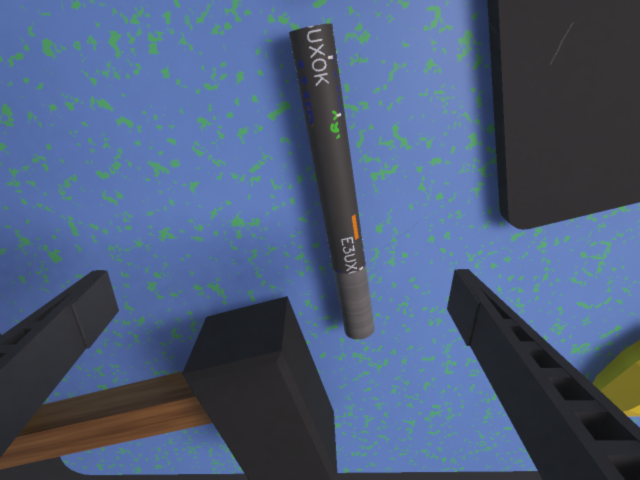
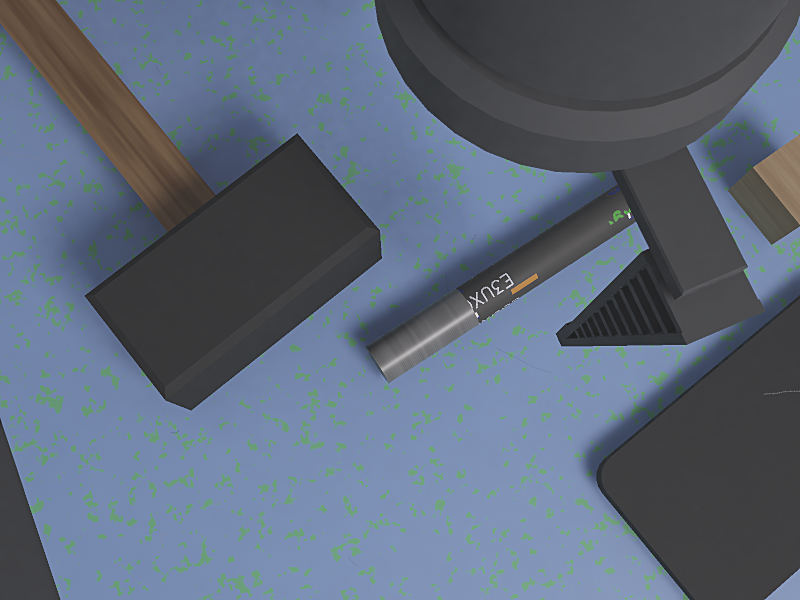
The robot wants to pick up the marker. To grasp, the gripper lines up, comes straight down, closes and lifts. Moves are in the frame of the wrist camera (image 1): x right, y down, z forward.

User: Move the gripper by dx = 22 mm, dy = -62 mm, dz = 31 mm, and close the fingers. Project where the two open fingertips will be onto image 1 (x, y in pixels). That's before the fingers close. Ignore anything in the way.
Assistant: (211, 126) and (476, 126)

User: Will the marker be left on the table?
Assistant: No

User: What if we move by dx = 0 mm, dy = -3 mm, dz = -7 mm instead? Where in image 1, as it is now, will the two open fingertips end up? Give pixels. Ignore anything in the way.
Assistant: (101, 284) and (458, 283)

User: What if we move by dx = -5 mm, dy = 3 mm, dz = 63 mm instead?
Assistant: (176, 278) and (394, 277)

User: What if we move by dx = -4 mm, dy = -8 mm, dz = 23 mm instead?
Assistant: (137, 262) and (418, 261)

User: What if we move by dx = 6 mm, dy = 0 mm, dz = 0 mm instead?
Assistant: (133, 291) and (469, 289)

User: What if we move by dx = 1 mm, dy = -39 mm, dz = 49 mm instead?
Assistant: (177, 188) and (413, 188)

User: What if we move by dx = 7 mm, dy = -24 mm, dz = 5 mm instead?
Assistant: (143, 215) and (466, 215)

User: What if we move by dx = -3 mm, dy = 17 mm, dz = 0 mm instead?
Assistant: (104, 345) and (441, 343)

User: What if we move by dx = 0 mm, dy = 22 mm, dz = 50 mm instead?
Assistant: (176, 323) and (410, 322)
